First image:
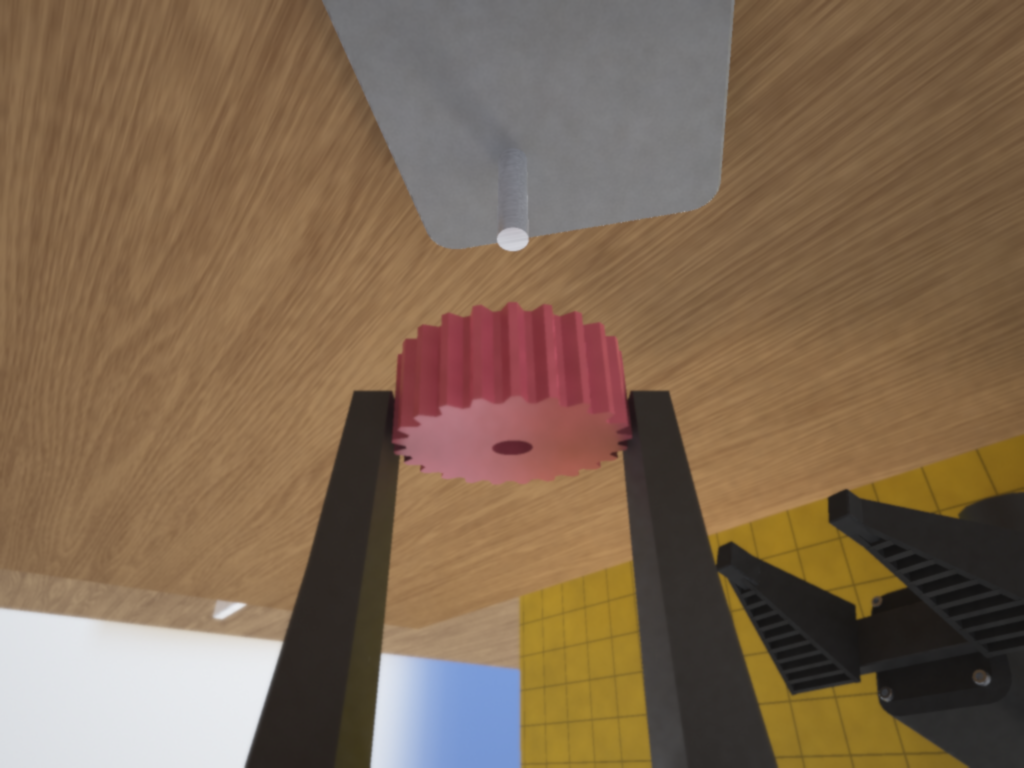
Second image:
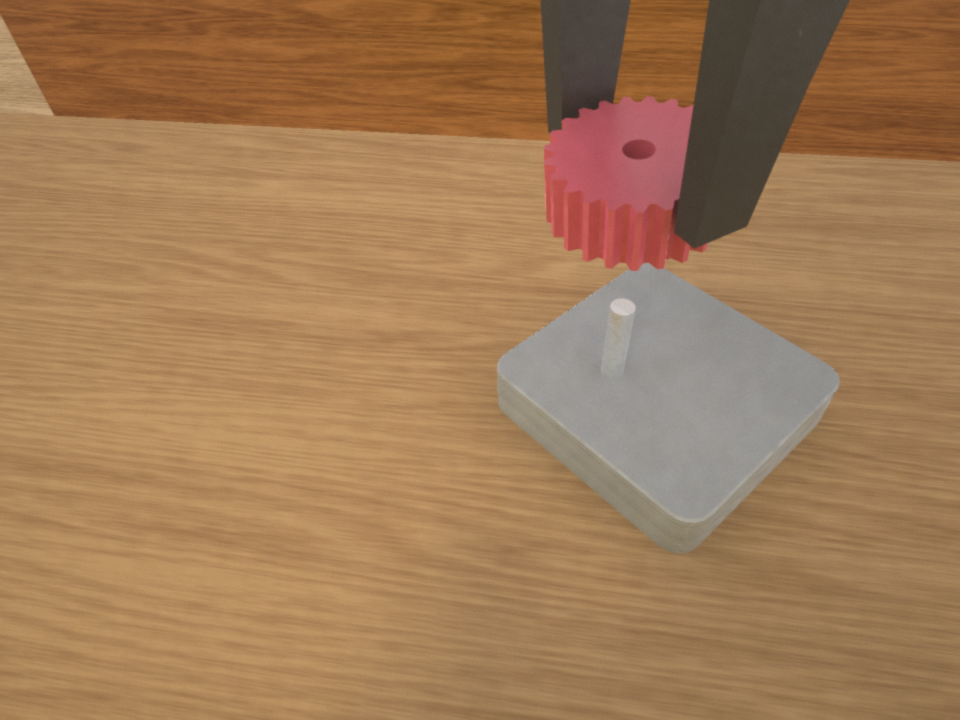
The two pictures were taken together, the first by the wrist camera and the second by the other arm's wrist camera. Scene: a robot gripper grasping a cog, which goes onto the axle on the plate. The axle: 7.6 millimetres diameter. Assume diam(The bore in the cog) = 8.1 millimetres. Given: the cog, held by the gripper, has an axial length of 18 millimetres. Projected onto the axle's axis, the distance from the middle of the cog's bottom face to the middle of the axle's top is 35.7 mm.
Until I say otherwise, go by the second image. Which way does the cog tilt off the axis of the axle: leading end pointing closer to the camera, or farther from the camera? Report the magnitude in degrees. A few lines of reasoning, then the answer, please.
If it were straight, the cog would be seen about 55° from end-on
It's seen about 50° from end-on
Its tail end leans 55 - 50 = 5° closer to the camera, so its leading end points farther from the camera
=> Farther, 5°
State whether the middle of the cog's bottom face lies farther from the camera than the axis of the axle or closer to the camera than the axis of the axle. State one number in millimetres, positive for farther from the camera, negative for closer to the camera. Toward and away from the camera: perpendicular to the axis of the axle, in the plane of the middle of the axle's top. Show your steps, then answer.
The second image: leading end at x=633, y=208, axle at x=622, y=306
The first image: leading end at x=509, y=365, axle at x=512, y=239
Let g be the gap along the axis, d the offset away from the second image's camera, and s the offset to the right in the second image
s ≈ -1.5 mm
In the second image it looks 25.9 mm out along the axis: 0.74 g + 0.68 d = 25.9
In the first image it looks 25.7 mm out along the axis: 0.69 g - 0.49 d - 0.53 s = 25.7
Solving: g = 35.6 mm, d = -0.7 mm
=> -0.7
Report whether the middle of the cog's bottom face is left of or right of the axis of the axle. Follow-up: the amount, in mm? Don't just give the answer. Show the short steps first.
Leading end at x=633, y=208, axle at x=622, y=306
Gap along the axis ≈ 35.7 mm
Pushed straight on, it lands at x=617, y=307
Its miss has a component of 5.2 px left
Scale that way ≈ 3.35 px/mm
Offset = 5.2 / 3.35 = 1.6 mm
=> Left, 1.6 mm
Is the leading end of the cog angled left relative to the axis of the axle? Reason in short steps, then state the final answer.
Leading end at x=633, y=208
10 mm back along its center line: x=636, y=177
If it were straight, that would be at x=639, y=175
The difference has a component of 2.2 px left
At about 4.02 px/mm, that's 2.2 / 4.02 = 0.5 mm
Its tail end leans asin(0.5 / 10) = 3° that way, so its leading end points right
=> No
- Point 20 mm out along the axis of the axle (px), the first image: x=512, y=303
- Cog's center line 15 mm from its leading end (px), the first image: x=511, y=431
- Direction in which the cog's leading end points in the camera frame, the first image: [-0.03, -0.89, 0.45]
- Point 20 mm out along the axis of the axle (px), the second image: x=631, y=255
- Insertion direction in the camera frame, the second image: [0.03, 0.67, 0.74]
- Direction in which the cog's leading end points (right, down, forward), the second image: [0.11, 0.61, 0.78]
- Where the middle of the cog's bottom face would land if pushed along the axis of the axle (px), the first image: x=510, y=244
